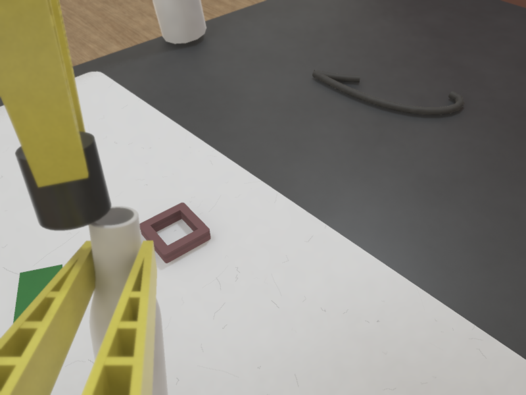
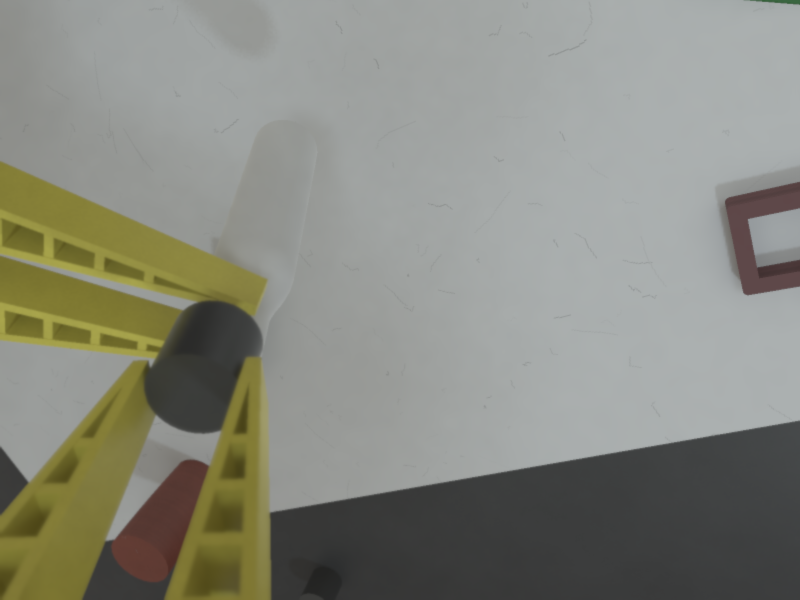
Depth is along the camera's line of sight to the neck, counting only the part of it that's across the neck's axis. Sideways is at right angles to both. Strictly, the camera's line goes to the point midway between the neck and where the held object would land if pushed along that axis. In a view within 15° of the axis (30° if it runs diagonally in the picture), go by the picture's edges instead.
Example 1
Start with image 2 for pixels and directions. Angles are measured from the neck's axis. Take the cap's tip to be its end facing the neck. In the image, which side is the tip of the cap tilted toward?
Right
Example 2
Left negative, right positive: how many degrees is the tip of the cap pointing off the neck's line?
4°
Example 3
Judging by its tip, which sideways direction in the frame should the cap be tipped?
Left
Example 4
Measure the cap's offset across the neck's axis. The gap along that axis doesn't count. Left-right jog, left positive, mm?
-3.4 mm
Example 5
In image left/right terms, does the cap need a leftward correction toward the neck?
No
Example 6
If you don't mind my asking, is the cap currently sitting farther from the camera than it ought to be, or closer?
closer
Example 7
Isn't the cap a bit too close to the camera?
Yes
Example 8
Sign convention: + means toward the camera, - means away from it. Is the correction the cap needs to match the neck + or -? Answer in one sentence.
The correction is -.
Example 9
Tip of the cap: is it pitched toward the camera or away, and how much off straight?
Away, 5°
